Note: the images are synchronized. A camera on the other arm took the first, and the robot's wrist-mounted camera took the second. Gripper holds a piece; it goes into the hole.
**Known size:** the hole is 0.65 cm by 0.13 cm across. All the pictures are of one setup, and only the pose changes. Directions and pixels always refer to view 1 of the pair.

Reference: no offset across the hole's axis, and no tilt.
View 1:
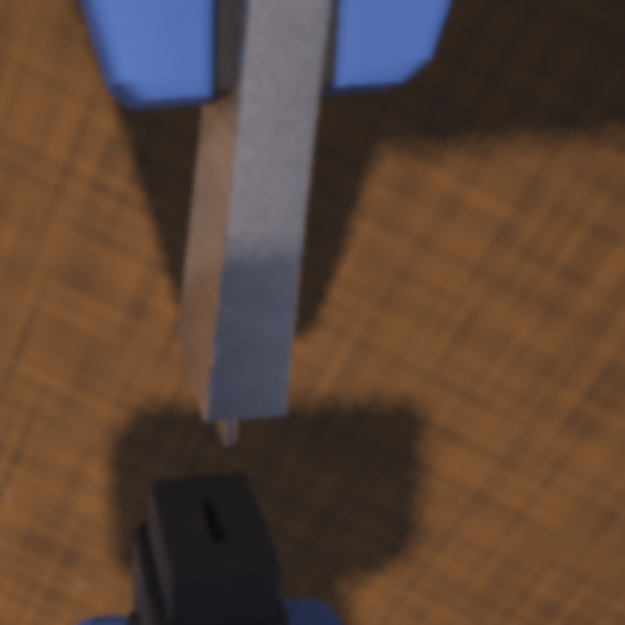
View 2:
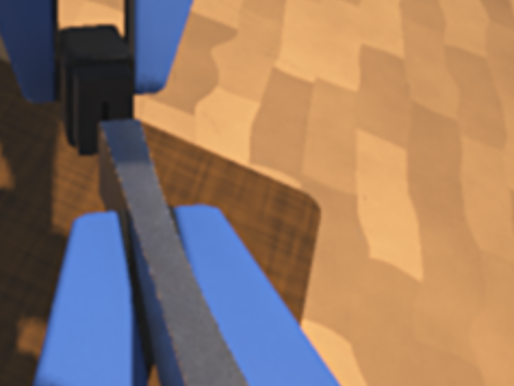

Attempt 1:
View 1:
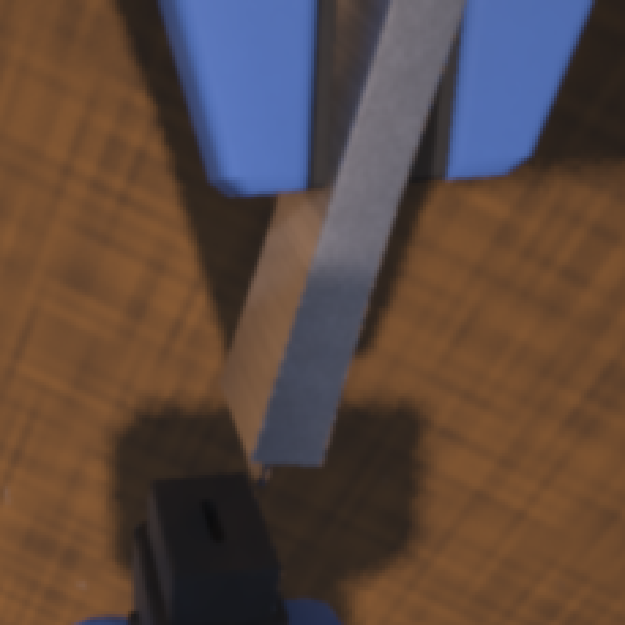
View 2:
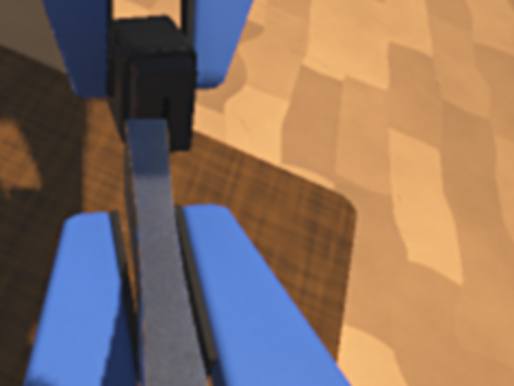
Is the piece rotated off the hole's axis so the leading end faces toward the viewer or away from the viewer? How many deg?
toward, 2.1°
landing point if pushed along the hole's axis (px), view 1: (250, 494)

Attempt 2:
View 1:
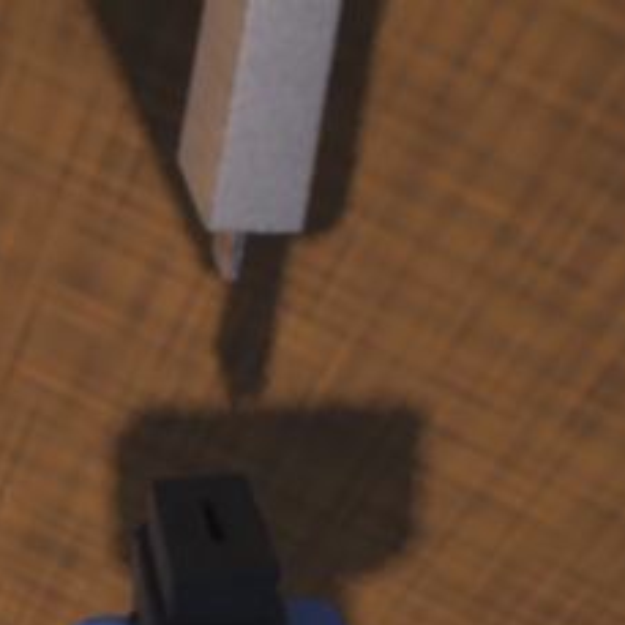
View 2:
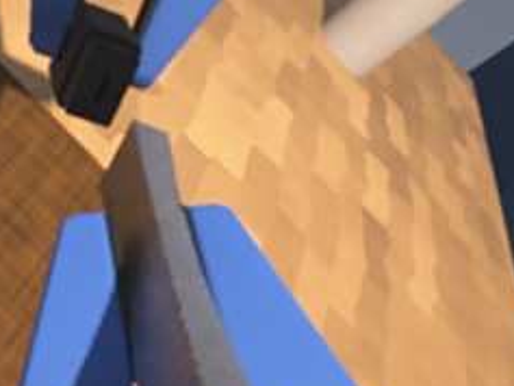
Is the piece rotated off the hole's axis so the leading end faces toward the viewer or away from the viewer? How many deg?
toward, 1.0°
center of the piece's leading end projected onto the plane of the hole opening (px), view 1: (200, 520)

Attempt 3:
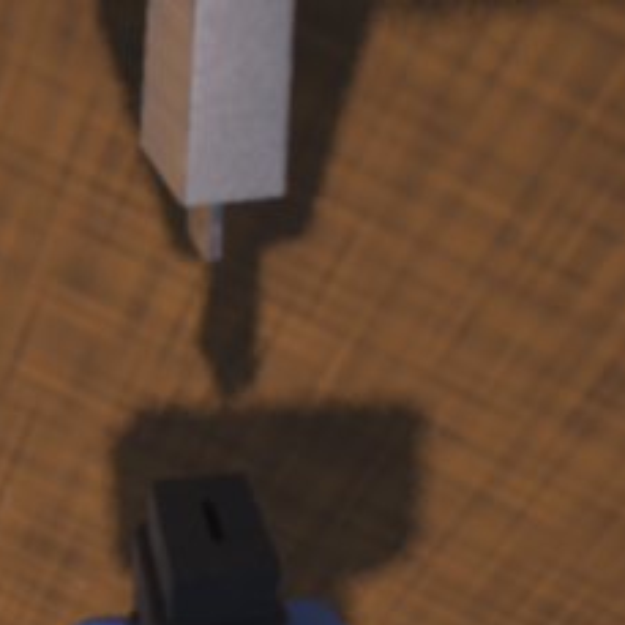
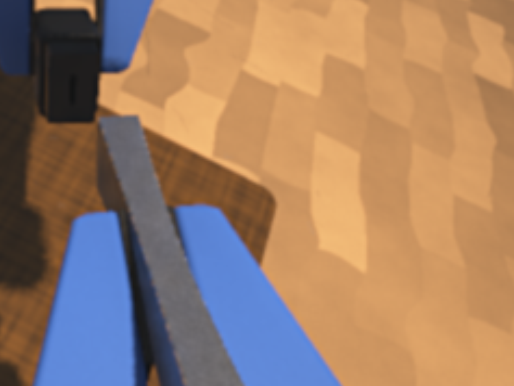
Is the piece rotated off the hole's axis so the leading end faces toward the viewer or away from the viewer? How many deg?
toward, 2.2°
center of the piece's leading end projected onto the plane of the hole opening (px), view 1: (181, 541)

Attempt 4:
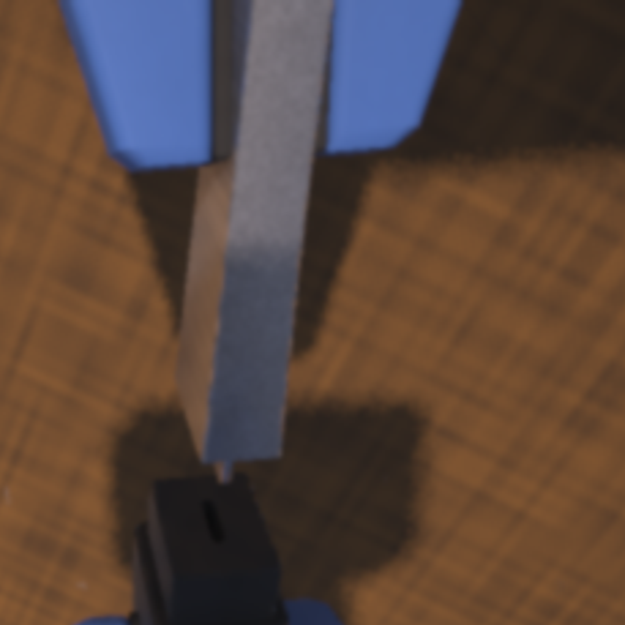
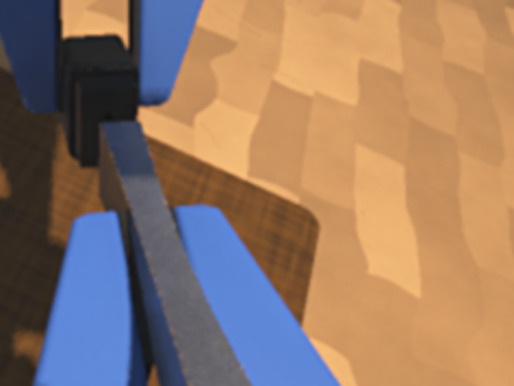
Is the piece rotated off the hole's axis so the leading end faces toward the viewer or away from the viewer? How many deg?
away, 0.3°
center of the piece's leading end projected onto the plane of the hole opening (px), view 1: (213, 521)

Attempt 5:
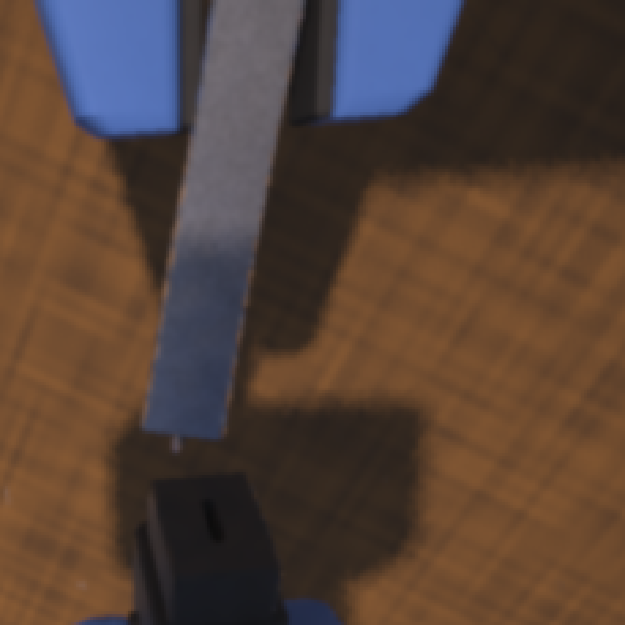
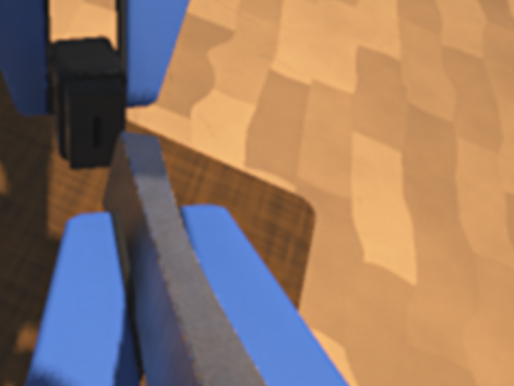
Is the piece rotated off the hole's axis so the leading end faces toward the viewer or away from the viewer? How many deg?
away, 6.7°
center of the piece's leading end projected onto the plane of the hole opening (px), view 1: (173, 518)
